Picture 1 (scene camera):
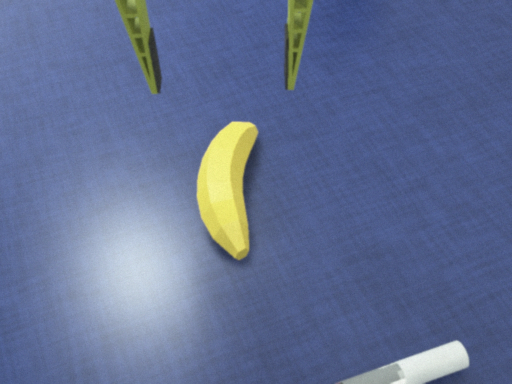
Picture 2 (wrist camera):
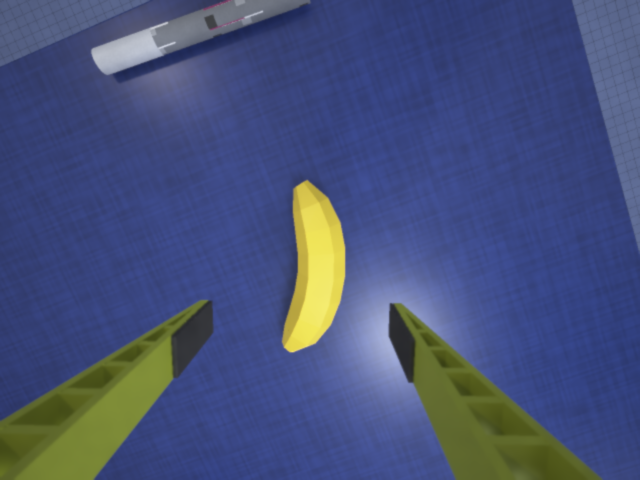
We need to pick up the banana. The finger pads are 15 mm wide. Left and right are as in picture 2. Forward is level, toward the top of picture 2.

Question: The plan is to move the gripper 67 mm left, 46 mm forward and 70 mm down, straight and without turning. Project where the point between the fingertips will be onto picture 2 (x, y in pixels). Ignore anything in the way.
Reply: (197, 202)

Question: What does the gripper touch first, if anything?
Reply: Nothing
